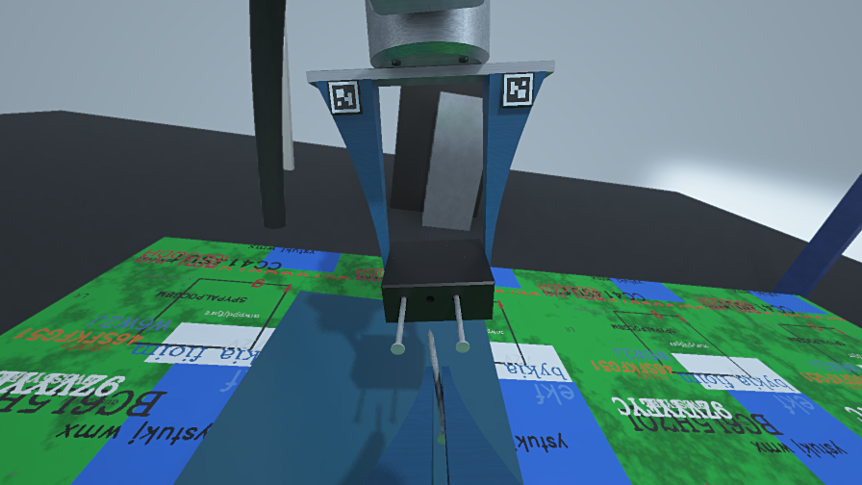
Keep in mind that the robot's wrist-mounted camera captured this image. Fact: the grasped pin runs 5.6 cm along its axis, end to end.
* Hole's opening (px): (430,299)
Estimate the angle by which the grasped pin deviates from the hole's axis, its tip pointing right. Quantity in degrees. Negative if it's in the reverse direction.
-6
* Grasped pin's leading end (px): (429,329)
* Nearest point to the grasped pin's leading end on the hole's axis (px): (430,320)
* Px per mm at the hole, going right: 1.8
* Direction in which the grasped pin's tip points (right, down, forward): [-0.11, -0.44, 0.89]
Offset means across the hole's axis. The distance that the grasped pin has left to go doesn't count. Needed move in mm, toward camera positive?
5.7 mm
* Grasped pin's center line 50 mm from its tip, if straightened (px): (429,423)
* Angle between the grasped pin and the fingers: 28°
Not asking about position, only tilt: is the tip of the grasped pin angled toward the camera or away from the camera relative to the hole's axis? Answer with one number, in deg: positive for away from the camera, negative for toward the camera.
0
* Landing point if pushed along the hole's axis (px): (429,307)
